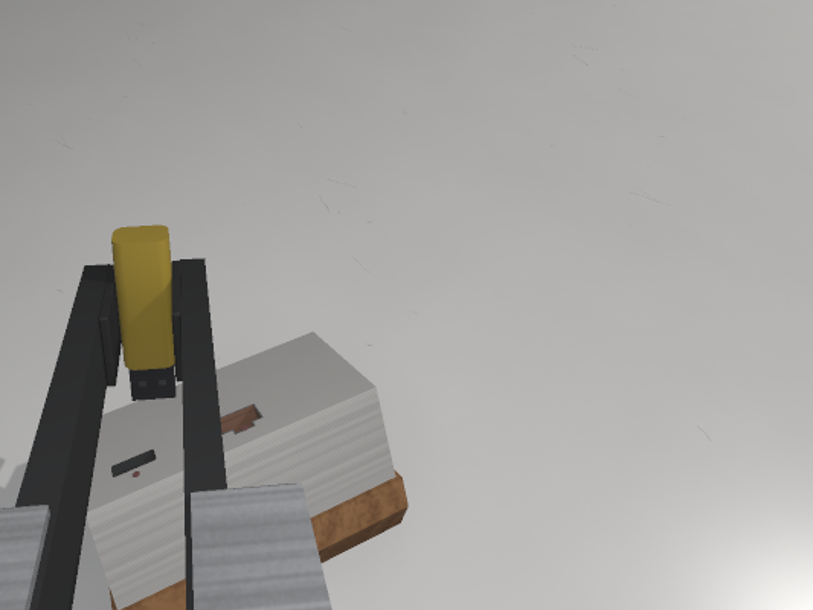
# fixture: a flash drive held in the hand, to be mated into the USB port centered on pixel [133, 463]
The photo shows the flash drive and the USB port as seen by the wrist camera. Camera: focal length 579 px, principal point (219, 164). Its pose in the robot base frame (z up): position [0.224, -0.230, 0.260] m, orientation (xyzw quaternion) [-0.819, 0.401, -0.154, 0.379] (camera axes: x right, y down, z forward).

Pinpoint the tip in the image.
(154, 394)
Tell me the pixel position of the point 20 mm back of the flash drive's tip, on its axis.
(148, 333)
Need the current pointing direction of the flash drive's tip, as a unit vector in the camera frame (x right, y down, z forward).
[0.03, 0.94, 0.35]
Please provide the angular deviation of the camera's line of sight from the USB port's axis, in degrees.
56
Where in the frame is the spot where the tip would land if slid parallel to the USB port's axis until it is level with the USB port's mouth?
(172, 454)
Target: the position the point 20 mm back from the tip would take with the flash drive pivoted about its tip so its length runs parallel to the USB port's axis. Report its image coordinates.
(134, 328)
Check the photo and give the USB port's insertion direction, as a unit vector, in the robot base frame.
[-0.26, -0.47, -0.84]
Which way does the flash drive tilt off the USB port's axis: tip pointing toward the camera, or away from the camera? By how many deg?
13° away
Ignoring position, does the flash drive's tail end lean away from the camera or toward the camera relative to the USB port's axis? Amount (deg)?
13° toward
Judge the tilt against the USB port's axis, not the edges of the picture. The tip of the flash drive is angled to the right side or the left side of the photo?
It is angled to the left side.
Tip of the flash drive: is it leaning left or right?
Left.
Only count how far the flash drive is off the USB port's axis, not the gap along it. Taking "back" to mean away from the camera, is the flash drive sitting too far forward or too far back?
too far forward
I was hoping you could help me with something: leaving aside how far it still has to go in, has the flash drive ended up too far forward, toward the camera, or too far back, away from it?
forward
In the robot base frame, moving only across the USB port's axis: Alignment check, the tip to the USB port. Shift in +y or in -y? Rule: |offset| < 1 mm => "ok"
+y
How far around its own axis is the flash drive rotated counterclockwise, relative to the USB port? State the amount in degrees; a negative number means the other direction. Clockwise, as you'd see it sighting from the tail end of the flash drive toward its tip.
-14
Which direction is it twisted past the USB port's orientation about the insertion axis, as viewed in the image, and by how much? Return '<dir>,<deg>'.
clockwise,14
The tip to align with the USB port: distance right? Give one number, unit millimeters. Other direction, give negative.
-11
